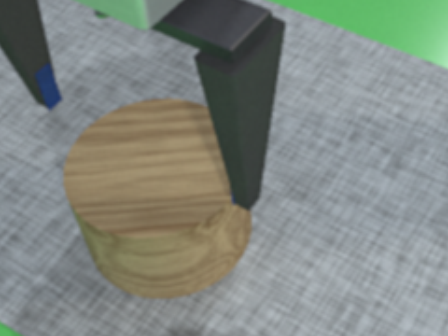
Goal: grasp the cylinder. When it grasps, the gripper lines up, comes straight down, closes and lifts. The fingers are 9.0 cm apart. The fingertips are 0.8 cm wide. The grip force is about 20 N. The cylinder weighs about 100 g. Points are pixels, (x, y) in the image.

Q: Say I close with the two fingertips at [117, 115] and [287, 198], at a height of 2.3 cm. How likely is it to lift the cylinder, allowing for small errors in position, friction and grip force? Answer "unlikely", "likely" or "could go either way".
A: could go either way
